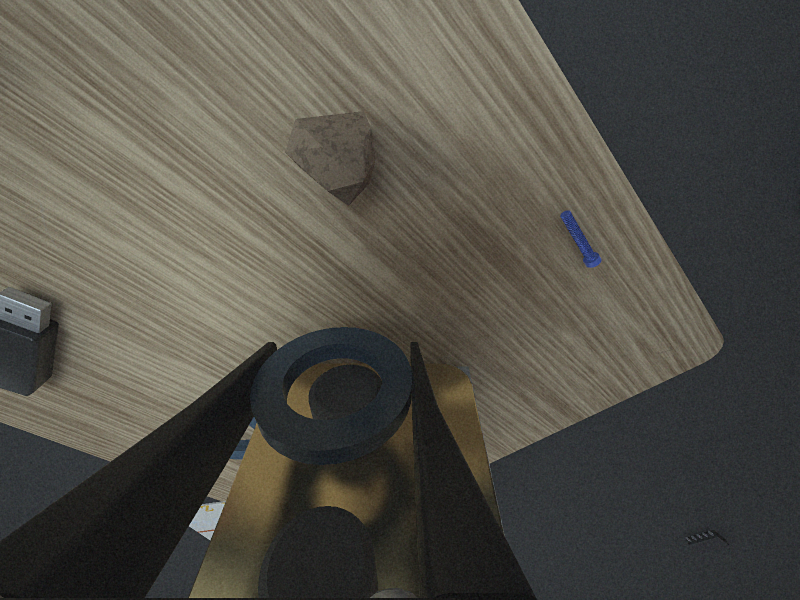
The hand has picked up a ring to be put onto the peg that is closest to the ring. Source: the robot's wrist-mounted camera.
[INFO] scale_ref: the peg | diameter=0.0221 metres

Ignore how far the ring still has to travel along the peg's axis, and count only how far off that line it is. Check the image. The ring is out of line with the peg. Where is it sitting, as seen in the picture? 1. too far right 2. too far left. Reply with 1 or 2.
2
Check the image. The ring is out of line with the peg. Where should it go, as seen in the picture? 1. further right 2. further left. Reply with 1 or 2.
1
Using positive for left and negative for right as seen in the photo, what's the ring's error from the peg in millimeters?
+2.9 mm
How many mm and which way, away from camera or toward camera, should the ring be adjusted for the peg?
5.6 mm away from the camera.
